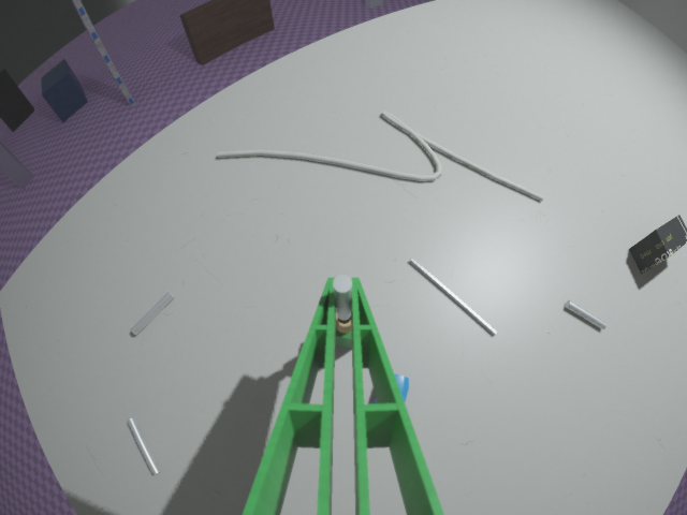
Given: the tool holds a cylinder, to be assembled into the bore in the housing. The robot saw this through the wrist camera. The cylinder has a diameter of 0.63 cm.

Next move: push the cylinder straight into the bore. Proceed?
Yes. It's lined up and straight, so guide it straight in.
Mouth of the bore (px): (344, 317)
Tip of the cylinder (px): (344, 313)
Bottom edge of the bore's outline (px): (344, 323)
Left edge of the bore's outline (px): (337, 317)
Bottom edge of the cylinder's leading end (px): (344, 320)
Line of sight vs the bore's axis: 13°
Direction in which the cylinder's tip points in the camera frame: [0.01, 0.40, 0.91]

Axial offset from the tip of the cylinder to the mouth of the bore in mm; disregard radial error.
Hard to tell from nearly end-on: about 0 to 10 mm. A look from the side would help.
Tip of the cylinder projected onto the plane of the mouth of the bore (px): (344, 317)
